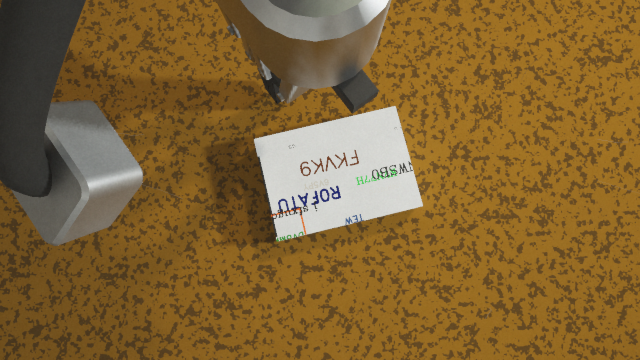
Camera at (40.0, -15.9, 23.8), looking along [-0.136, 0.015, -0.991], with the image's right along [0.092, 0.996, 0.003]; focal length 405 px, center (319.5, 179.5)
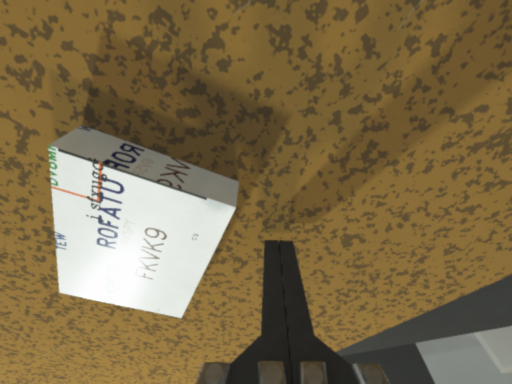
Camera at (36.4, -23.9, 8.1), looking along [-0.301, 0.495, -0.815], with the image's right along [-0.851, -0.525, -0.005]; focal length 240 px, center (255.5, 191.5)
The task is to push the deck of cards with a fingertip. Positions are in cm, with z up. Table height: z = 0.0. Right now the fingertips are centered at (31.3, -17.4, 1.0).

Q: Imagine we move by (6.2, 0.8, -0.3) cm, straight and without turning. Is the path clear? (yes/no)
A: no

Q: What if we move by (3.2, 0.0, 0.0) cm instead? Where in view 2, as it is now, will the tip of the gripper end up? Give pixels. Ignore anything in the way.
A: (211, 222)
